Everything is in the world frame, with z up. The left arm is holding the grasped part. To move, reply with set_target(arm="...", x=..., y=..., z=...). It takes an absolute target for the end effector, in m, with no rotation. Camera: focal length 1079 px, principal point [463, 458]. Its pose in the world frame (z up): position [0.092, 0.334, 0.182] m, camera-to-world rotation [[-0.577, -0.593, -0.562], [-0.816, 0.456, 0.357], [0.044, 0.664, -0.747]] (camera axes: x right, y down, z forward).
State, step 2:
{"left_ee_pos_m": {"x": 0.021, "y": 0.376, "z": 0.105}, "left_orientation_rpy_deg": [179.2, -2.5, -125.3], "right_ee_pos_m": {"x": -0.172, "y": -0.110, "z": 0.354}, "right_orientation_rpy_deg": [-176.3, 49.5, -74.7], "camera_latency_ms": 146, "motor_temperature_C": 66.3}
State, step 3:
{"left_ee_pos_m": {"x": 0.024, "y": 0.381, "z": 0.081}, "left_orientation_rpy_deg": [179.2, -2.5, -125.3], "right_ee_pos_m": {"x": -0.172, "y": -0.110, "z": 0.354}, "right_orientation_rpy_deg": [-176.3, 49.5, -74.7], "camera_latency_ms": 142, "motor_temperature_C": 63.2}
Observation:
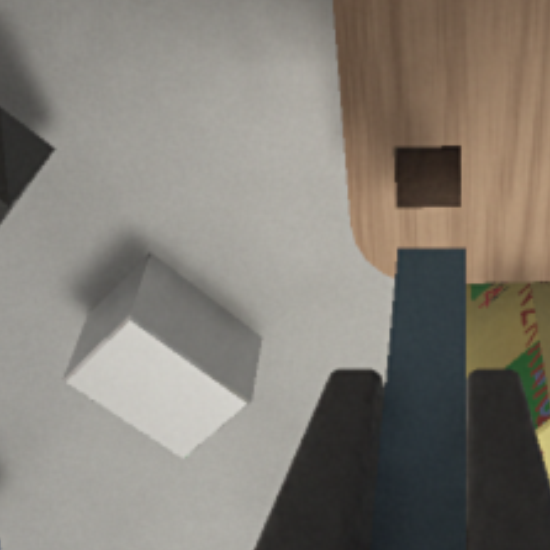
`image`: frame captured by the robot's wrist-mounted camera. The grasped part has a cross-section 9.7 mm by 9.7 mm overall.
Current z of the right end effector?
0.354
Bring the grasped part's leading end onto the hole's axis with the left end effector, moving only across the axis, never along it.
set_target(arm="left", x=0.026, y=0.379, z=0.081)
